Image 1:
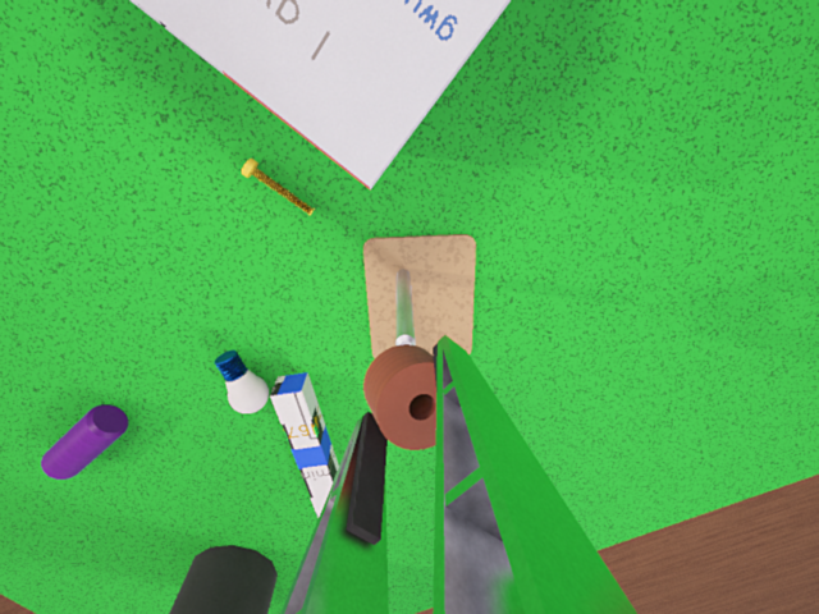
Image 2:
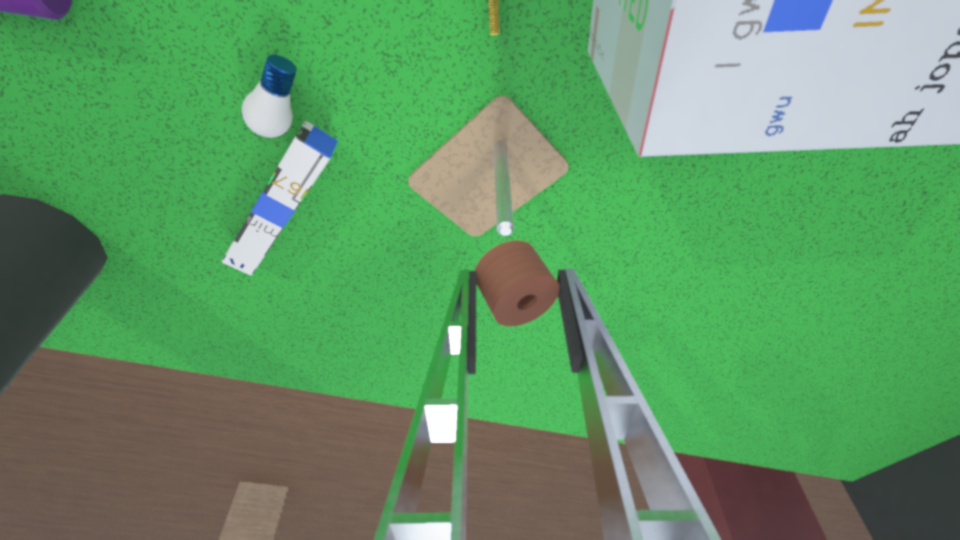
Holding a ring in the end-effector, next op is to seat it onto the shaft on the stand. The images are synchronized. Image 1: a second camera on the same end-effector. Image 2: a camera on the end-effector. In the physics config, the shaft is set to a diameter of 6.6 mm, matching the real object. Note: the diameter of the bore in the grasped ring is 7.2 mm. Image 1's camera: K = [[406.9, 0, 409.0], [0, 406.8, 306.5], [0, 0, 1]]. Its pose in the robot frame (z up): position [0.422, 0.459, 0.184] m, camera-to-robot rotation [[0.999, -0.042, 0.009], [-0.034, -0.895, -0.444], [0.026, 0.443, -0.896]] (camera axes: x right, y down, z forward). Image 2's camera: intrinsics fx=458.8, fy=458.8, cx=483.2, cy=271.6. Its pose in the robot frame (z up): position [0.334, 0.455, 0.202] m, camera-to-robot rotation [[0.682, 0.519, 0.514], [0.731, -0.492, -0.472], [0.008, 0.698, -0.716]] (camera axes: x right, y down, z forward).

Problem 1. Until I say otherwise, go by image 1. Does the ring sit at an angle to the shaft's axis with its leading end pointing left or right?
Left

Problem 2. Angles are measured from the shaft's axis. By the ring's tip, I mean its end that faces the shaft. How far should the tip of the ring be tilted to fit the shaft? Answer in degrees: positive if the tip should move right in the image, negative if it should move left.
+16.1°

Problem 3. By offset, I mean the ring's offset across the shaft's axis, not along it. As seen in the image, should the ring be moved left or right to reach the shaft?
Right

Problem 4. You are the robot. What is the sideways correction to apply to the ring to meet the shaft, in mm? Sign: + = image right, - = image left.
+1 mm

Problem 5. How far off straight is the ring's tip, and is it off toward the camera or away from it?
15.1°, away from the camera
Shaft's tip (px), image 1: [405, 345]
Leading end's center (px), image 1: [402, 382]
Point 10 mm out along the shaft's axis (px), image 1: [406, 362]
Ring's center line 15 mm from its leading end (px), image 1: [419, 403]
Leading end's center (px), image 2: [505, 266]
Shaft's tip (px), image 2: [505, 231]
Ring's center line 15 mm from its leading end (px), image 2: [523, 296]
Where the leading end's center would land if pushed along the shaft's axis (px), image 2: [502, 229]
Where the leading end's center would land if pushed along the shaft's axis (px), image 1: [402, 346]

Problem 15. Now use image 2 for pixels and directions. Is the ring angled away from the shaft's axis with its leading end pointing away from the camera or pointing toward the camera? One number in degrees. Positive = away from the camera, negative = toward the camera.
-4.2
